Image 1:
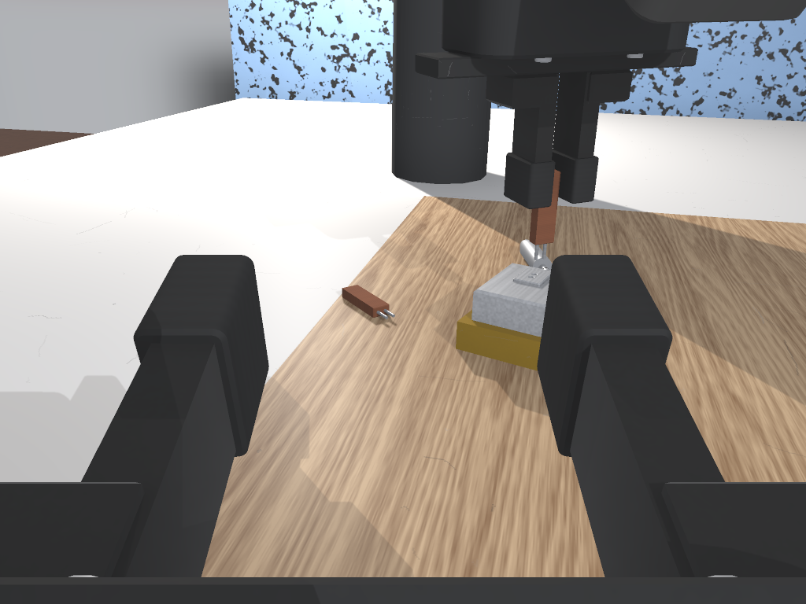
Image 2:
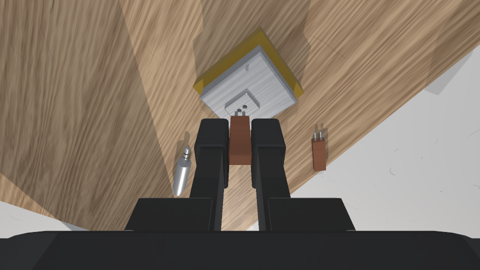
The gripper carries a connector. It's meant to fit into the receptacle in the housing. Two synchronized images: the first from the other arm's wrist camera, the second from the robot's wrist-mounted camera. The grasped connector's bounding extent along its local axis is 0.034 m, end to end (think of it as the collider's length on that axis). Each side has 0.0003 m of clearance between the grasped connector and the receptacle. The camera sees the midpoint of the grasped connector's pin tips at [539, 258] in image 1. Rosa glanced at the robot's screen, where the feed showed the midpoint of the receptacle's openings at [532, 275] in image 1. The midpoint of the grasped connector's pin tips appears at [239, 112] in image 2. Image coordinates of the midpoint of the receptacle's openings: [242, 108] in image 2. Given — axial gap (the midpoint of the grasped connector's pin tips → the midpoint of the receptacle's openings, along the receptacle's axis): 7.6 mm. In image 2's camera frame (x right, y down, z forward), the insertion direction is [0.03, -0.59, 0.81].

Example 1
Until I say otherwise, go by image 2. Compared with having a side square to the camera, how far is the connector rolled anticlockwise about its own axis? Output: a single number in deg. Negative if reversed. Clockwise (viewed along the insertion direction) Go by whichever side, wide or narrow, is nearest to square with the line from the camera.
0
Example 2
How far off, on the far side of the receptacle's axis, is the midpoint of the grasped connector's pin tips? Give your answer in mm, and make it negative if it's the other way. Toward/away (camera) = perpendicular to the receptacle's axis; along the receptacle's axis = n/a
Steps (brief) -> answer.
Image 2: leading end at [239, 112], receptacle at [242, 108]
Image 1: leading end at [539, 258], receptacle at [532, 275]
Let g be the gap along the axis, d the offset away from image 2's camera, and s the offset to the right in image 2
s ≈ -0.9 mm
In image 2 it looks 1.7 mm out along the axis: 0.5 g + 0.87 d + 0.01 s = 1.7
In image 1 it looks 6.6 mm out along the axis: 0.94 g + 0.3 d - 0.17 s = 6.6
Solving: g = 7.6 mm, d = -2.4 mm
So: -2.4
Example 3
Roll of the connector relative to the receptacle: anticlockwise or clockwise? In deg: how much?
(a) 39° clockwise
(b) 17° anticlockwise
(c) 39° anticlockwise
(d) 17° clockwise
a
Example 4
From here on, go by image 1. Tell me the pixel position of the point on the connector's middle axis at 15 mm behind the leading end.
[543, 221]
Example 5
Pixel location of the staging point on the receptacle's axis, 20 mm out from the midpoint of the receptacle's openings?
[537, 226]
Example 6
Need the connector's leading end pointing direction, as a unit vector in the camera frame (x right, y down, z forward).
[0.00, 0.90, 0.43]
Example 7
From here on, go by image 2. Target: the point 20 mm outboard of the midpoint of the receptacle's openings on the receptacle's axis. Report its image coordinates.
[240, 132]
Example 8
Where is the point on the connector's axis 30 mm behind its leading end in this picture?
[239, 153]
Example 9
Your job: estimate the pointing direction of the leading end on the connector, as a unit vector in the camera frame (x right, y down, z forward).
[0.00, -0.56, 0.83]
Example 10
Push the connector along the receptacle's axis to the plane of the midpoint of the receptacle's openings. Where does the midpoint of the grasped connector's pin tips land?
[240, 104]
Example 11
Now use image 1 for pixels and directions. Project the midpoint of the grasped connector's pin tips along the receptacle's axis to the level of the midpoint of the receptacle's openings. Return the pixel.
[537, 277]
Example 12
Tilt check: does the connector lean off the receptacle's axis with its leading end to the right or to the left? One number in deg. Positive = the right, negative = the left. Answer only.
+1
